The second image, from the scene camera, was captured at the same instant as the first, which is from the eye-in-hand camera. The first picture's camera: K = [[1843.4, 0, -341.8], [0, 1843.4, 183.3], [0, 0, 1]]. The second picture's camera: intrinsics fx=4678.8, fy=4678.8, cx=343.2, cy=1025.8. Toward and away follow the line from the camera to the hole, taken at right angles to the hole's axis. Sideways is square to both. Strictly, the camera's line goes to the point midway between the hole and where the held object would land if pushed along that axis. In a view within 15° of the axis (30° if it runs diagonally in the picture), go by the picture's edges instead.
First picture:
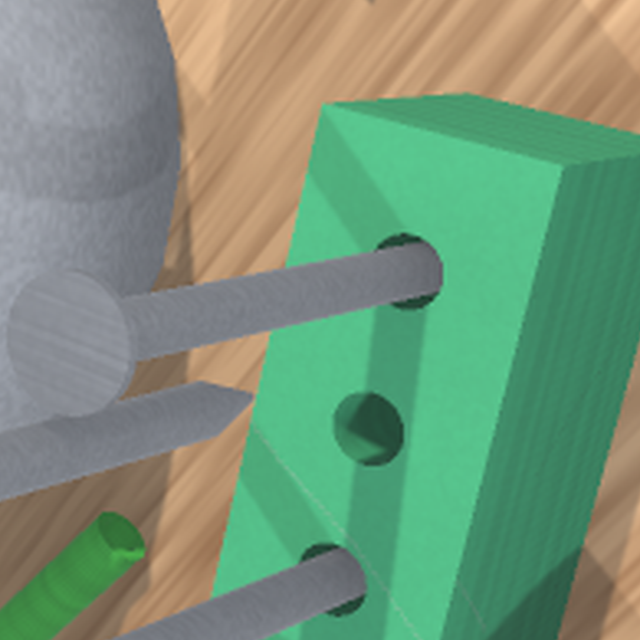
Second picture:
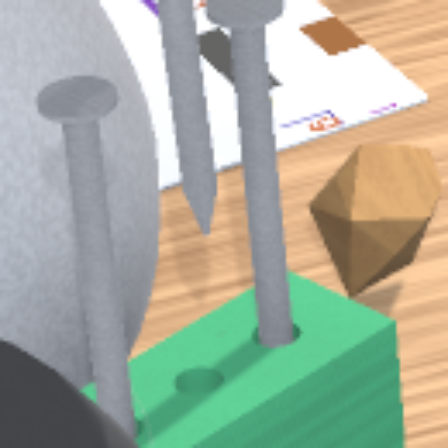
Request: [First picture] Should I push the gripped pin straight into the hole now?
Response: Not yet. Shift the gripped pin 5.6 mm toward the bottom of the picture and 2.1 mm away from the viewer. Then guide it straight in.
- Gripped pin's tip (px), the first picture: (251, 396)
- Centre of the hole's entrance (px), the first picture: (368, 429)
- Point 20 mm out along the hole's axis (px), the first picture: (255, 465)
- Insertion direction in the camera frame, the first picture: [0.74, -0.07, 0.67]
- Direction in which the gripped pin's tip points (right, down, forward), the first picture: [0.76, -0.08, 0.65]
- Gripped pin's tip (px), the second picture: (206, 234)
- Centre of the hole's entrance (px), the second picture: (198, 381)
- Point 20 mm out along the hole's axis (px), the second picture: (184, 257)
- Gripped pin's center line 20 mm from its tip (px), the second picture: (189, 106)
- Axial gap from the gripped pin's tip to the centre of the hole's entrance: 20.3 mm
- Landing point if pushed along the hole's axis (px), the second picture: (219, 359)
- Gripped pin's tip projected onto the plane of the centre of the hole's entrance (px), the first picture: (365, 365)
